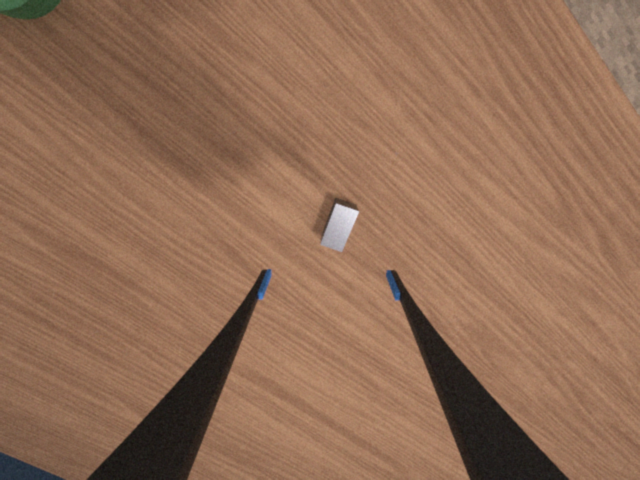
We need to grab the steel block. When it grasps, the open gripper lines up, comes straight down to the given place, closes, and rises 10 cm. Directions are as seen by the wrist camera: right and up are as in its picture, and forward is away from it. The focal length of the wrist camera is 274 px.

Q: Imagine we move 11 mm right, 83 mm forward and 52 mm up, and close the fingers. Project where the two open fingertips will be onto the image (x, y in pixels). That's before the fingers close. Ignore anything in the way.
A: [301, 200] and [375, 200]

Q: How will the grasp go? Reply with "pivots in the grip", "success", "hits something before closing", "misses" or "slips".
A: slips
